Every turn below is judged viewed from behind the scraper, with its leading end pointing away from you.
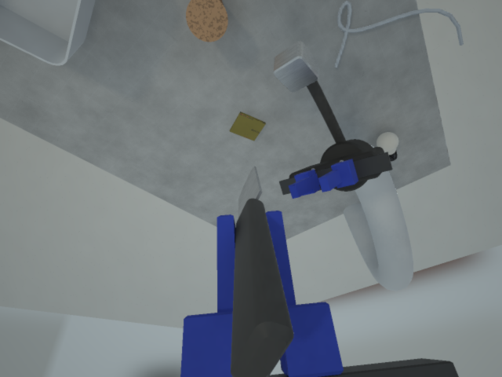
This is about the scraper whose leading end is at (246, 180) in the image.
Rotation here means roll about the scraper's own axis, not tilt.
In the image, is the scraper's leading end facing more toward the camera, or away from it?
away
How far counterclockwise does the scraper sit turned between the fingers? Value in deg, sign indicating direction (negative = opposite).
-29
